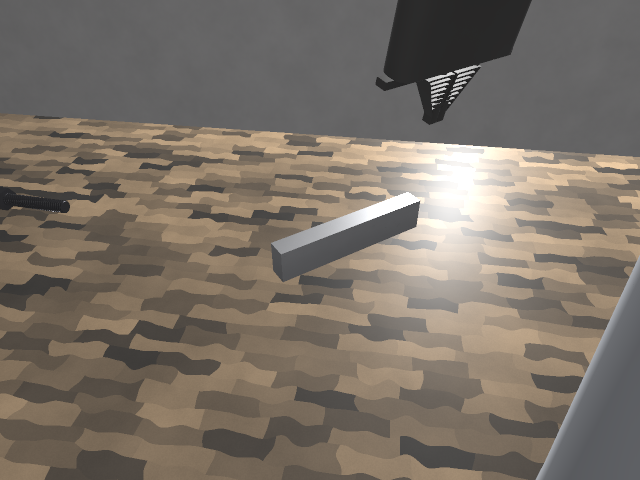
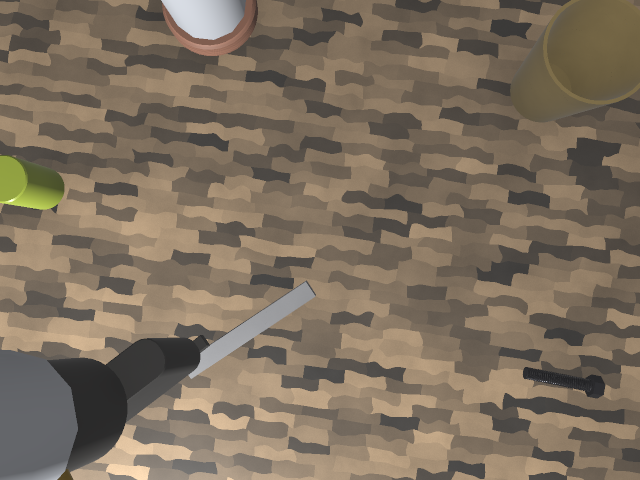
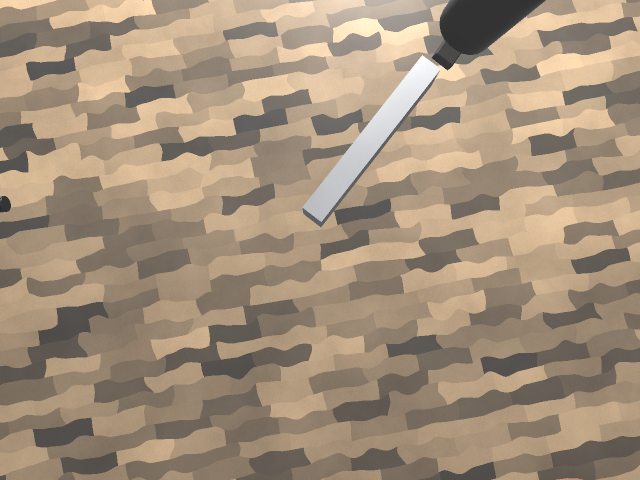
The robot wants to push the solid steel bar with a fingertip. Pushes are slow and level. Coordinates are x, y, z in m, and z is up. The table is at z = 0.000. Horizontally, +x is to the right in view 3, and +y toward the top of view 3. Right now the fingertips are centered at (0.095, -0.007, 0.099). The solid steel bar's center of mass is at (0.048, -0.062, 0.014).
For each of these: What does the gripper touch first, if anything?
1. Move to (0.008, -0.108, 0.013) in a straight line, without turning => The solid steel bar
